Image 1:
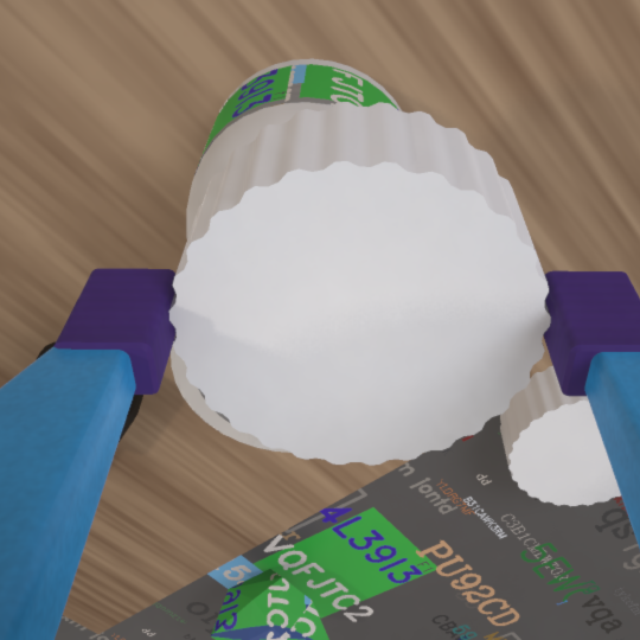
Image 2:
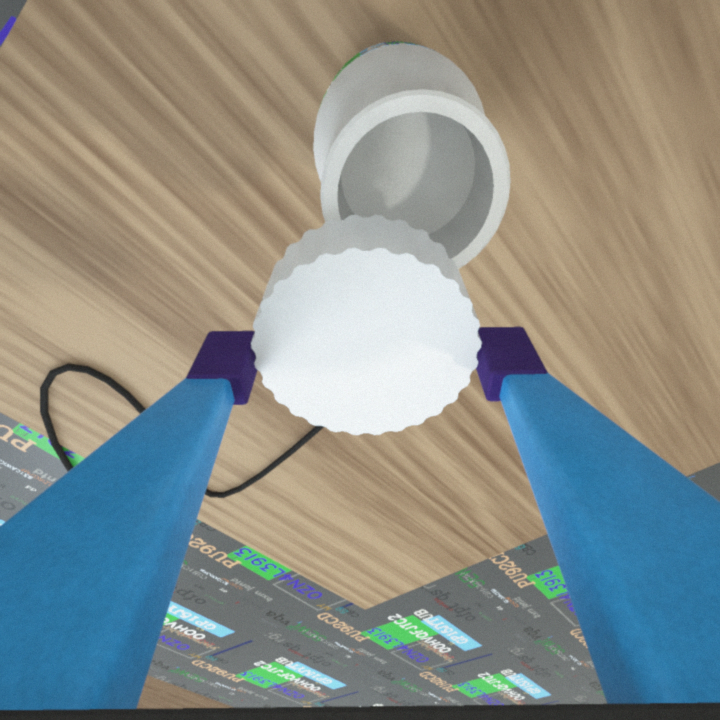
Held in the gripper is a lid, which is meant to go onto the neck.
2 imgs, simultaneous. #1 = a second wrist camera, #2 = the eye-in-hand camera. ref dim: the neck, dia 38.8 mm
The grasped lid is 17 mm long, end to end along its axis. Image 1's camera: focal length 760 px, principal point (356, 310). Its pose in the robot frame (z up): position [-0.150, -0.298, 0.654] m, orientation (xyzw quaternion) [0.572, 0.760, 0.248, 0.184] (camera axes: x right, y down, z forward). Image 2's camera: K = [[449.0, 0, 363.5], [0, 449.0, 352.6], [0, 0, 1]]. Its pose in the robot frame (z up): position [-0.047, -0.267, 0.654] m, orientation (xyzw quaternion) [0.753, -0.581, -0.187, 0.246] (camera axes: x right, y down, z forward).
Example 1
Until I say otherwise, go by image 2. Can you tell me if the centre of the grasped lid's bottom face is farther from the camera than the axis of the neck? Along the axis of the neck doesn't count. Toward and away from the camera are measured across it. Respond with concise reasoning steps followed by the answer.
Image 2: leading end at (365, 312), neck at (415, 199)
Image 1: leading end at (359, 261), neck at (292, 371)
Let g be the gap along the axis, d the offset away from image 2's camera, and s the offset to the right in image 2
s ≈ -13.4 mm
In image 2 it looks 19.4 mm out along the axis: 0.31 g + 0.93 d + 0.21 s = 19.4
In image 1 it looks -15.8 mm out along the axis: 0.65 g - 0.74 d + 0.18 s = -15.8
Solving: g = 4.8 mm, d = 22.3 mm
So: yes
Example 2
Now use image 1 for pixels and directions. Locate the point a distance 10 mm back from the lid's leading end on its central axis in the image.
(359, 303)
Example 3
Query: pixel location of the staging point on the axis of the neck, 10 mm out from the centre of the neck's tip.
(287, 415)
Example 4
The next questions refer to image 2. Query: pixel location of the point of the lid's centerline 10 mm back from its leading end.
(366, 336)
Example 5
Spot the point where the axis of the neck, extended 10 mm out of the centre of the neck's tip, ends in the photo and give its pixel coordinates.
(420, 215)
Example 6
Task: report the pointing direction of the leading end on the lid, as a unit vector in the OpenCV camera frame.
[0.00, -0.59, 0.81]
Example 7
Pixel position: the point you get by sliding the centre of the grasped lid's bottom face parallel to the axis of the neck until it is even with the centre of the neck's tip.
(365, 302)
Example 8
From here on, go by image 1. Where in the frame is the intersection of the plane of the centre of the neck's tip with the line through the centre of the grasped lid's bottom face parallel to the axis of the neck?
(358, 243)
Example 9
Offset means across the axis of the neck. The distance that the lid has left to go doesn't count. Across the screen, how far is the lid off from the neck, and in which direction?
9.0 mm to the right
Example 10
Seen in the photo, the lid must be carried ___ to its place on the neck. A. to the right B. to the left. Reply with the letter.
B
